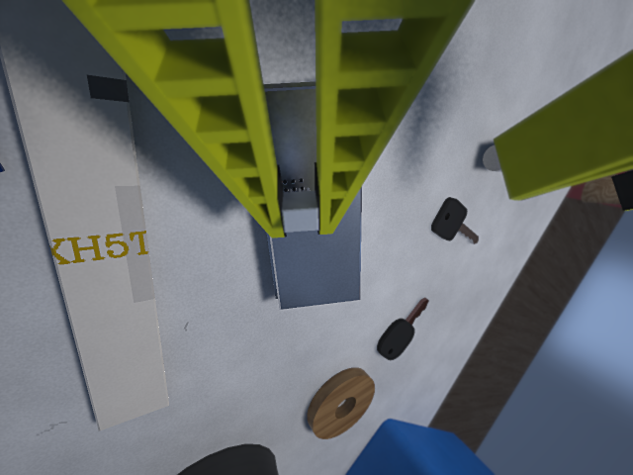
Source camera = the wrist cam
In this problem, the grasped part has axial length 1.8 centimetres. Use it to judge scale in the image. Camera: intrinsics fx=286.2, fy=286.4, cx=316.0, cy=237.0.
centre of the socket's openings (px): (293, 185)
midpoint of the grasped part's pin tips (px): (299, 193)
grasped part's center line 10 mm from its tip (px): (300, 207)
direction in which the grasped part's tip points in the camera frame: [-0.06, -0.50, 0.86]

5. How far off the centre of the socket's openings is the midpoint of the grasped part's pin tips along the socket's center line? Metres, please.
Unclear when looking along the axis: about 0.0000 to 0.0090 m. A look from the side would help.
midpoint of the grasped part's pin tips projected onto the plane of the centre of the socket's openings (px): (298, 189)
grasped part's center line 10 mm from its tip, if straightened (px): (302, 204)

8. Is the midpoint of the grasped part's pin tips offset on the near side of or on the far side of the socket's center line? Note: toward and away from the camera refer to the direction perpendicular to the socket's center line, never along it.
far side

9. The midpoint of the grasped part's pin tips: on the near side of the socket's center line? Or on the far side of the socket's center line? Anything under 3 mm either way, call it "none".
none

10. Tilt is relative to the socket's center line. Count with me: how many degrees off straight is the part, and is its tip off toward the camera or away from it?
5 degrees, toward the camera.

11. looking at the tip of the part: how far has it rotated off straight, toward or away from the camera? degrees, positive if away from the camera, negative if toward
-5°

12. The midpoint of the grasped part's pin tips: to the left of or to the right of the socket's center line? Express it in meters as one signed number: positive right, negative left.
+0.0013

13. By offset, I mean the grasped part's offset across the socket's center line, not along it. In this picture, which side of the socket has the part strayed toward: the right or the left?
It has strayed toward the right.
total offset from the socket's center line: 0.0020 m
